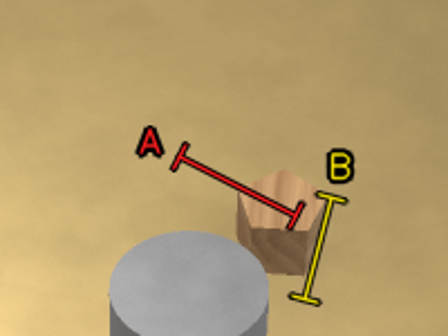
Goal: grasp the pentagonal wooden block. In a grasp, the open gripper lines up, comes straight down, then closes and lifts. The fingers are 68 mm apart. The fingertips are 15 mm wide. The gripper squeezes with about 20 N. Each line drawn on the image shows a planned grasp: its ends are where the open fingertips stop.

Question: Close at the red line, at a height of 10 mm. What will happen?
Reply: A finger hits the pentagonal wooden block on the way in.
